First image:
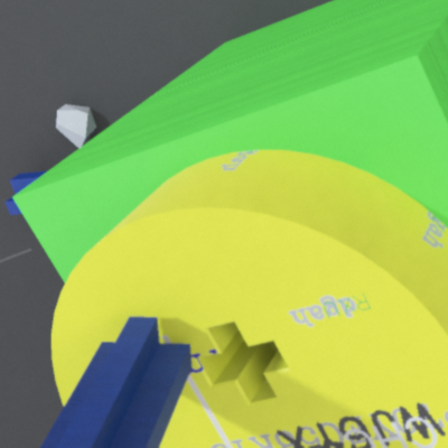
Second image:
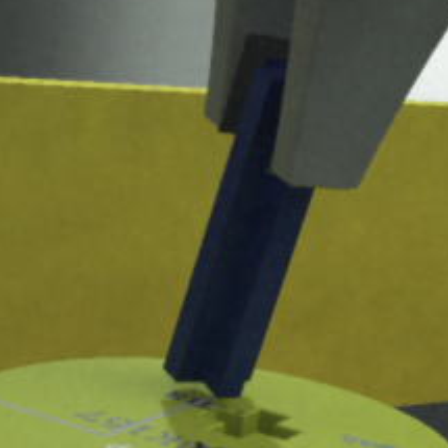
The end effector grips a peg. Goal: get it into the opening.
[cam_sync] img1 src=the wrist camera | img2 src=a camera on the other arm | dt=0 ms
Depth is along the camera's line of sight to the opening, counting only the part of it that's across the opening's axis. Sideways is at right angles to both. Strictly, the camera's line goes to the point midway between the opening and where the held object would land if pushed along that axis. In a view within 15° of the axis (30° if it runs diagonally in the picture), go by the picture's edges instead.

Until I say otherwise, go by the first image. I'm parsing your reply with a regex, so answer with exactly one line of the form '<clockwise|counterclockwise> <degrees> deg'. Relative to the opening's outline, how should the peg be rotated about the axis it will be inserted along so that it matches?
counterclockwise 25 deg

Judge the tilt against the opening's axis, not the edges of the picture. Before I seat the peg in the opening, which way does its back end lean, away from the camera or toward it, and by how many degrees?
Toward the camera, by 10 degrees.

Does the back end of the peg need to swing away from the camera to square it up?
Yes
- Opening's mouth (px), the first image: (241, 364)
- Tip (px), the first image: (147, 353)
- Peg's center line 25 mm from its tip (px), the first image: (104, 441)
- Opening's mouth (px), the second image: (249, 422)
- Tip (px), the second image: (206, 376)
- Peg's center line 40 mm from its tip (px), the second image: (267, 188)
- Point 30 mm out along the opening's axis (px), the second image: (269, 264)
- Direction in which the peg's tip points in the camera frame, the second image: [-0.31, 0.88, 0.37]
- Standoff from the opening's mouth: 3.3 mm
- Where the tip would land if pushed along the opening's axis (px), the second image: (204, 392)
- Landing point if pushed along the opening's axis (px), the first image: (156, 342)
